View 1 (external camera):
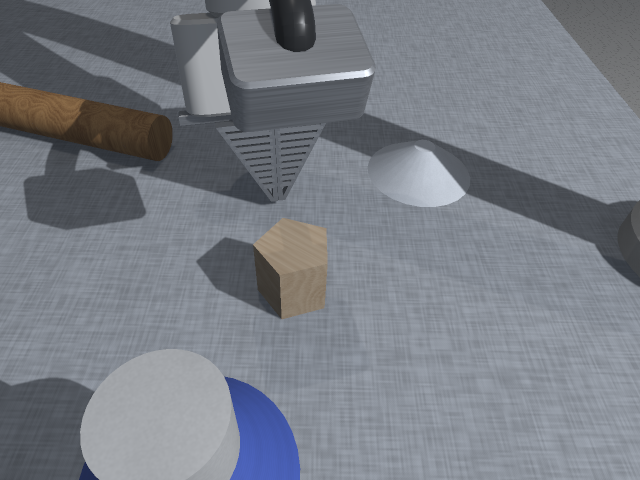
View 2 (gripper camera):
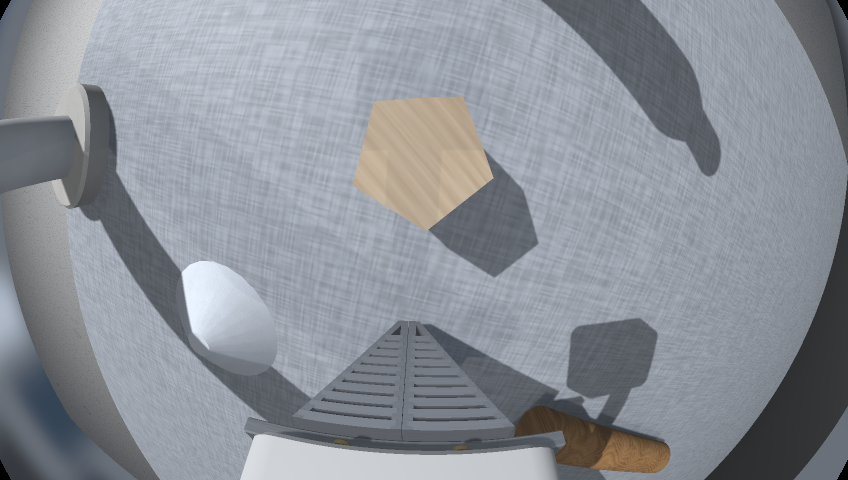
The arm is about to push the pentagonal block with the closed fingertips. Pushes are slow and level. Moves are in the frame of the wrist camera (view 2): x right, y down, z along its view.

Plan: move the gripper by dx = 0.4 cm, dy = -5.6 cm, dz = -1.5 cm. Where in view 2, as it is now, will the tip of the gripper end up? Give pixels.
(417, 192)

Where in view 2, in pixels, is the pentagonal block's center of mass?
(421, 158)

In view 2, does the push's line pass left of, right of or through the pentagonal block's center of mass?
Through it

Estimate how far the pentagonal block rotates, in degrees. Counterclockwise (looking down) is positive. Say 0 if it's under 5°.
0

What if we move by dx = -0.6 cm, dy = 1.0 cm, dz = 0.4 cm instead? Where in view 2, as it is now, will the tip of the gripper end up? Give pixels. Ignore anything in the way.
(397, 341)

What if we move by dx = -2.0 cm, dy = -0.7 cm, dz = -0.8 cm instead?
(360, 313)
